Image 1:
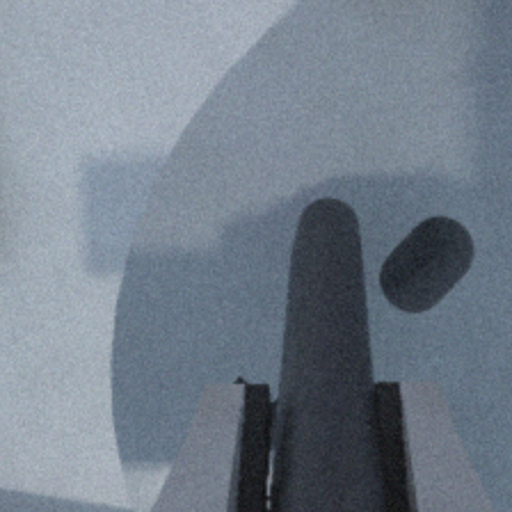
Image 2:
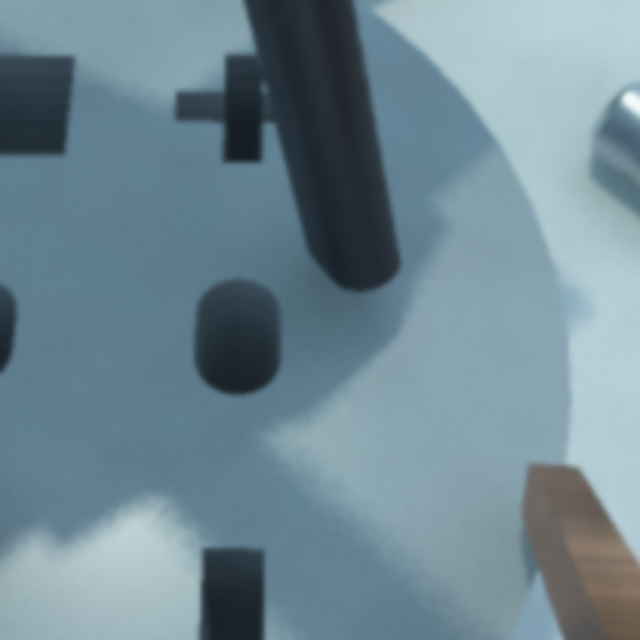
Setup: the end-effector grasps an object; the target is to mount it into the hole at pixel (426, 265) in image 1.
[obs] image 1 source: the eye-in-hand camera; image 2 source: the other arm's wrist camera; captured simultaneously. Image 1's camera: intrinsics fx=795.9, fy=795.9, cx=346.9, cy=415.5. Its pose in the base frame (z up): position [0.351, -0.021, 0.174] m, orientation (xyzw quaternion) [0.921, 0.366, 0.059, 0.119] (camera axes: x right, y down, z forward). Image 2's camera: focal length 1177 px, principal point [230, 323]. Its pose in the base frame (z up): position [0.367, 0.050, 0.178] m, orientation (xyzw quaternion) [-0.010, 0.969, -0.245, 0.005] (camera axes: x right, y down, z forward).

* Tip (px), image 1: [324, 245]
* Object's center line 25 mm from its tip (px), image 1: [324, 325]
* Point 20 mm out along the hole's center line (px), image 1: [444, 277]
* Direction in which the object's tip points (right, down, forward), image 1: [-0.02, -0.57, 0.82]
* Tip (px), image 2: [353, 252]
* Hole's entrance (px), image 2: [238, 335]
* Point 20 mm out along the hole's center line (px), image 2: [238, 250]
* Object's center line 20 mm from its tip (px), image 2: [325, 125]
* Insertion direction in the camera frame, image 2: [0.00, 0.48, 0.88]
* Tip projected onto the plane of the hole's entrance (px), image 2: [348, 279]
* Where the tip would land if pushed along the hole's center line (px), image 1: [324, 242]

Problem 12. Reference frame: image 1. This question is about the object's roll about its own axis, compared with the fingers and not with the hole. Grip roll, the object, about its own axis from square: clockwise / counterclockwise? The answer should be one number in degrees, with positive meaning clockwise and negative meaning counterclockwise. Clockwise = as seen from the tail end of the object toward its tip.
+15

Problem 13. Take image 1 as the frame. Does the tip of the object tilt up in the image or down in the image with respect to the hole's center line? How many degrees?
19° up

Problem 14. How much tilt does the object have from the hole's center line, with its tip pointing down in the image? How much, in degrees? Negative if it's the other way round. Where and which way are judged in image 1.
-19

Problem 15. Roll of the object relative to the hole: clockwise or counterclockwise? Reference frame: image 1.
Counterclockwise

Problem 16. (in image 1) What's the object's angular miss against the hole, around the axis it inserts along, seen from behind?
29 degrees counterclockwise

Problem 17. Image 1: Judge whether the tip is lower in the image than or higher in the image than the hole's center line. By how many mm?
3 mm higher

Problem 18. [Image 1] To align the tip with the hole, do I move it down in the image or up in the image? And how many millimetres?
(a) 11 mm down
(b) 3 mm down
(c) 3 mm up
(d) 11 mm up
b

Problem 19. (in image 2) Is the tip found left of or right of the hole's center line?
Right
